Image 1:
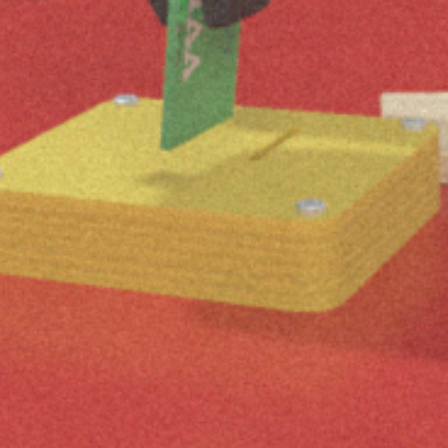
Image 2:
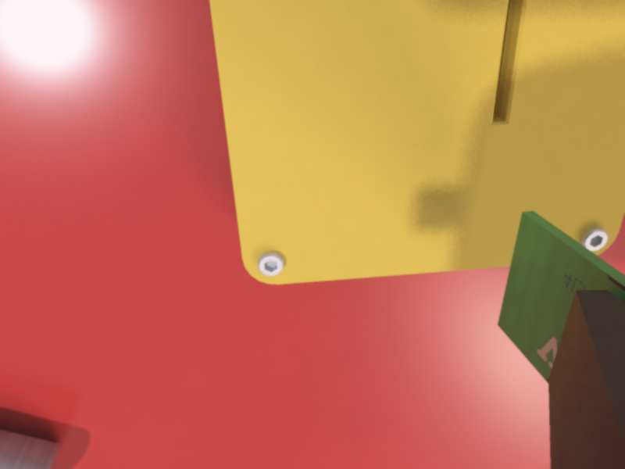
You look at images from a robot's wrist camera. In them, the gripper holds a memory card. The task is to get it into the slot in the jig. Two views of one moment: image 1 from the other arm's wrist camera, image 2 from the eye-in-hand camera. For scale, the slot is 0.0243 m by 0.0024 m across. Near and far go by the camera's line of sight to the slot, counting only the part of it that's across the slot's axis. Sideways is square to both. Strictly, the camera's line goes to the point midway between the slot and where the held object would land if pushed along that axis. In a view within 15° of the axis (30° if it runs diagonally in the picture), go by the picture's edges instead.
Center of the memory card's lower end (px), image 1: [197, 133]
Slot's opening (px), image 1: [274, 142]
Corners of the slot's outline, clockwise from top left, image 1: [244, 159], [292, 126], [303, 127], [255, 160]
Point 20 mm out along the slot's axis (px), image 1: [271, 43]
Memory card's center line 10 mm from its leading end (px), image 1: [201, 79]
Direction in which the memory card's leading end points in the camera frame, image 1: [-0.09, 0.90, 0.43]
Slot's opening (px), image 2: [509, 50]
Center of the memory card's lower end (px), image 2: [513, 270]
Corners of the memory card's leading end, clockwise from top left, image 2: [521, 211], [532, 210], [506, 322], [496, 324]
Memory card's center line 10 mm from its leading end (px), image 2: [547, 302]
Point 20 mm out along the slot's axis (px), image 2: [574, 73]
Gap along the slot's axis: 12.0 mm
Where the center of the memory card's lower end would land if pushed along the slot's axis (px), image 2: [487, 238]
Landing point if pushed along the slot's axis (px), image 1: [200, 197]
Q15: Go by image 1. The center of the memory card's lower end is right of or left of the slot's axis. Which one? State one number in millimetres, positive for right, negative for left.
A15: -14.5
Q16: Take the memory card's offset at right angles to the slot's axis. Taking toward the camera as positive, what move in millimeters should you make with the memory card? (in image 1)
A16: -33.1 mm
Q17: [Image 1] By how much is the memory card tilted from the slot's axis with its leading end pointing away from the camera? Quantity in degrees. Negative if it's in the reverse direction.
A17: 3
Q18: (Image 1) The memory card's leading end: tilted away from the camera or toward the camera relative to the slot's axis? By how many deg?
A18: Away, 3 degrees
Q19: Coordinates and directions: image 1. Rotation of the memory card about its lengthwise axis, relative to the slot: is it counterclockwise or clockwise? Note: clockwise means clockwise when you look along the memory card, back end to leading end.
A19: Clockwise
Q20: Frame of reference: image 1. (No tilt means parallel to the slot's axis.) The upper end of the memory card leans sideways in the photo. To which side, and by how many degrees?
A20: Right, 7°
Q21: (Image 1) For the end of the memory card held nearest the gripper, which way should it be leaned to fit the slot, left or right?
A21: left
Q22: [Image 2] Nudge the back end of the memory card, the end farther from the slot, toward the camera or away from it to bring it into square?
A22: Toward the camera
